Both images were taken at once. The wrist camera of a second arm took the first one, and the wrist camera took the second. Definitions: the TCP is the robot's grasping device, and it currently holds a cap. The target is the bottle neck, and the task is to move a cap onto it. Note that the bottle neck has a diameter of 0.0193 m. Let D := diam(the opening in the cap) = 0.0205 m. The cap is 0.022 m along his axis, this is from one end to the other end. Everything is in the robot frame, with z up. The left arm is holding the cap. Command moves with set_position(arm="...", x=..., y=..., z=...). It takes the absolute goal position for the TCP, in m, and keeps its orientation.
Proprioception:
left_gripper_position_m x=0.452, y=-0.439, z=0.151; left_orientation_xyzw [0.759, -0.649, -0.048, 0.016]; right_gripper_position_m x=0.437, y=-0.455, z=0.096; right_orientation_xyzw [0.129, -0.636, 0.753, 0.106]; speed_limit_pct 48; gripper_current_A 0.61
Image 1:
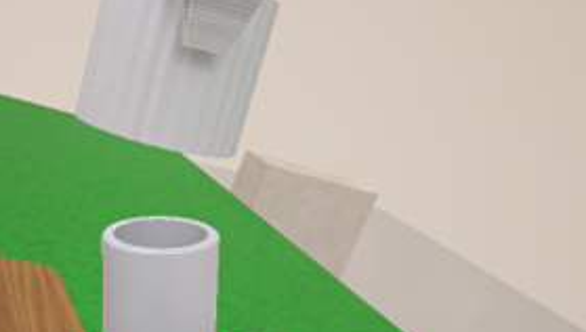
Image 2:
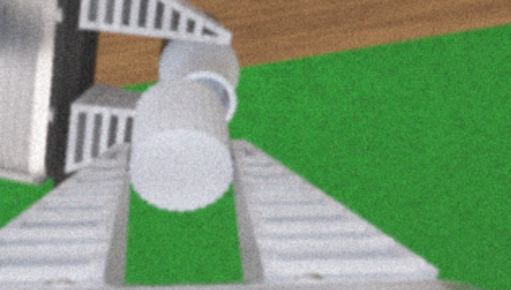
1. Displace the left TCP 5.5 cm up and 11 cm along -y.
set_position(arm="left", x=0.452, y=-0.549, z=0.206)

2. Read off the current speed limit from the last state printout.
48%
